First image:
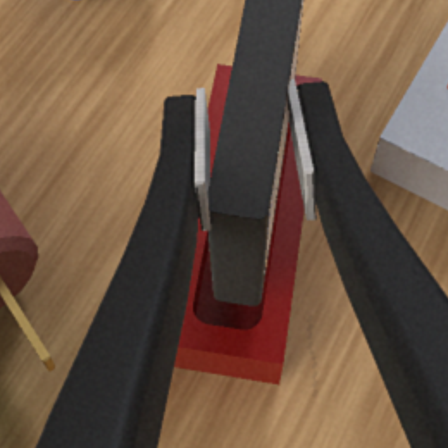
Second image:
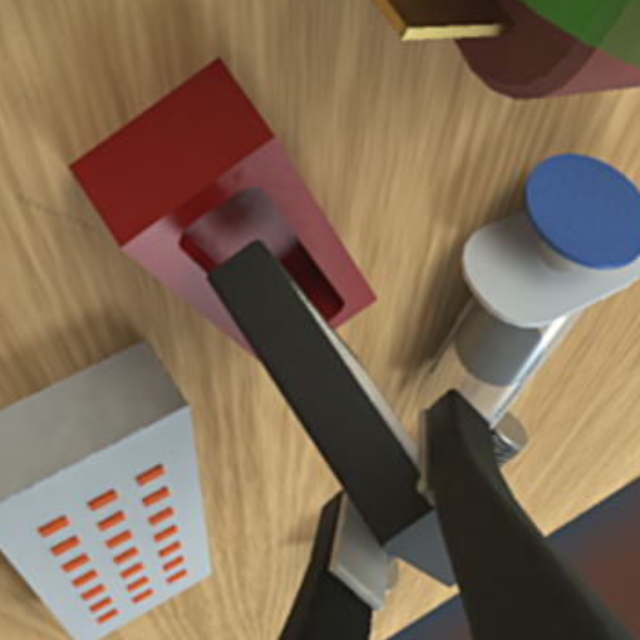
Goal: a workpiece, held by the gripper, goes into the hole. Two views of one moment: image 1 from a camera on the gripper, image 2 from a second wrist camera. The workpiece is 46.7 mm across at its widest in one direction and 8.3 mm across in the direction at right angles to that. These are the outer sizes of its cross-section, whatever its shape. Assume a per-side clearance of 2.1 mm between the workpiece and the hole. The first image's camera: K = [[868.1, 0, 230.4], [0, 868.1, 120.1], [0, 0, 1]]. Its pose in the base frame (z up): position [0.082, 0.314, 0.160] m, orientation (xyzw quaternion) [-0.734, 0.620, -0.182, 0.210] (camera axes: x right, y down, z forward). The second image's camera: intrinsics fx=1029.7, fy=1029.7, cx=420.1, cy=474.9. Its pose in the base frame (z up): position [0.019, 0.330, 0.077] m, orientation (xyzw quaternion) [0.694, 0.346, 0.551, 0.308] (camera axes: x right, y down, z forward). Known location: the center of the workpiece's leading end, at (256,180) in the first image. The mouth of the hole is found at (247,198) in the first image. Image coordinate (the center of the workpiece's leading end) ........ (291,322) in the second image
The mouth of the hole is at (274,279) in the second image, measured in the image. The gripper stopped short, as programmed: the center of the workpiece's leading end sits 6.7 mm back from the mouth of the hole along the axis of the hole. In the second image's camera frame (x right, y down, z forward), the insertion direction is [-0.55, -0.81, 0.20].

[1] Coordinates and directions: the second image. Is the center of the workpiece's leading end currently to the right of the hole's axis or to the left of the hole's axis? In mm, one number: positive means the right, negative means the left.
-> -1.5
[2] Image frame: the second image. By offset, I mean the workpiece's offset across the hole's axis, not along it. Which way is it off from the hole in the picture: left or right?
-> Left
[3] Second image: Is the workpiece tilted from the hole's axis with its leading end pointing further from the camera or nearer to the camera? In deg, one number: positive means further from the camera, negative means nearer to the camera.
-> +4
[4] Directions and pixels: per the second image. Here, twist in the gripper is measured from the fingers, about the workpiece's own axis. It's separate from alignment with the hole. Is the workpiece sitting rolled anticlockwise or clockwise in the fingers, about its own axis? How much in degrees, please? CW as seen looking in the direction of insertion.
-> clockwise, 14°
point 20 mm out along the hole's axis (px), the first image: (249,145)
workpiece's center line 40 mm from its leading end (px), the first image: (261,66)
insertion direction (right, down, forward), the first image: [-0.01, 0.53, 0.85]
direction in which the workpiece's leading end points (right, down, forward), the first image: [0.01, 0.47, 0.88]
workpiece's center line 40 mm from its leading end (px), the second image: (443,550)
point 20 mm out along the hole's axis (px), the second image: (349,389)
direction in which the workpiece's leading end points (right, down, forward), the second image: [-0.54, -0.79, 0.28]
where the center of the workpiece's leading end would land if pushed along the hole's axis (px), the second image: (266,286)
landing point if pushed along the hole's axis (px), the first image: (255,197)
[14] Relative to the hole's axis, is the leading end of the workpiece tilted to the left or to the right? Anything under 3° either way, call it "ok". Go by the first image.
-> ok
